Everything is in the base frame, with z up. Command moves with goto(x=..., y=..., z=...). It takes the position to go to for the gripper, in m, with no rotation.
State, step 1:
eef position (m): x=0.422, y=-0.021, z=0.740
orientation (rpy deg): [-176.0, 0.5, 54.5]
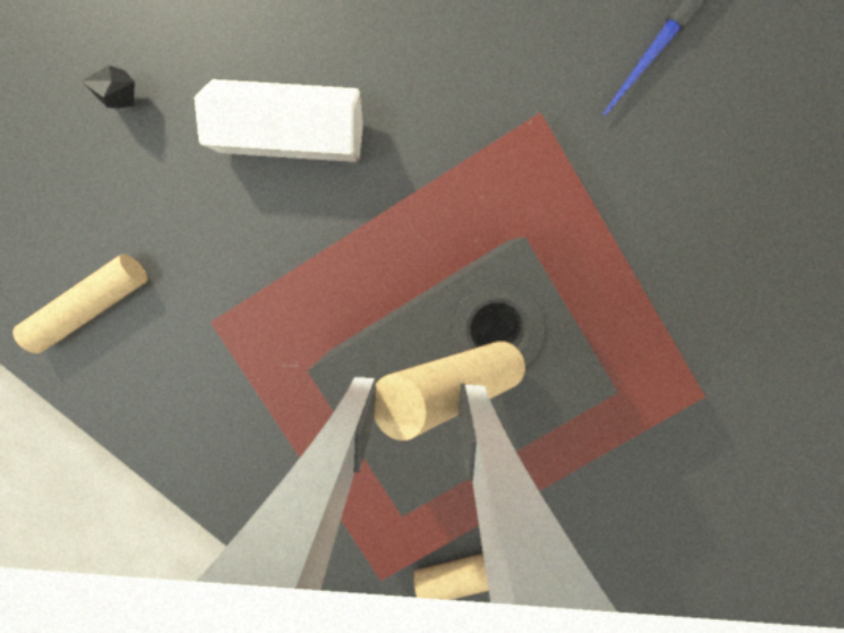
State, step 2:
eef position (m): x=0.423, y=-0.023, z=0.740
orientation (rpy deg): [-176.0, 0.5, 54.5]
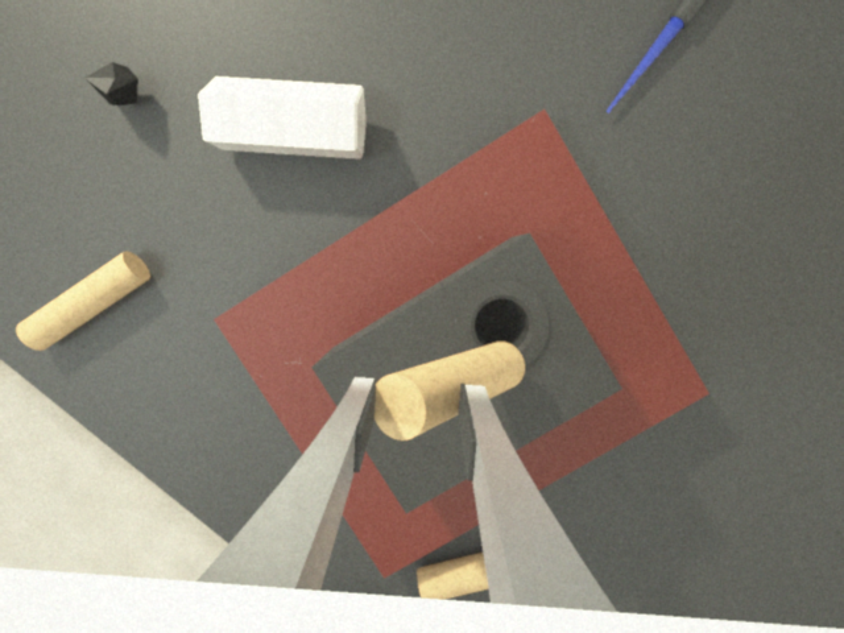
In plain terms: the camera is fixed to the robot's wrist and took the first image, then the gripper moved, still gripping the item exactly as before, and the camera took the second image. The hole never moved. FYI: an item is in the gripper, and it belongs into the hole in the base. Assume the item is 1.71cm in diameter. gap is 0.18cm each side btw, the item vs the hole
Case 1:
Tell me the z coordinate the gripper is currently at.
0.740 m
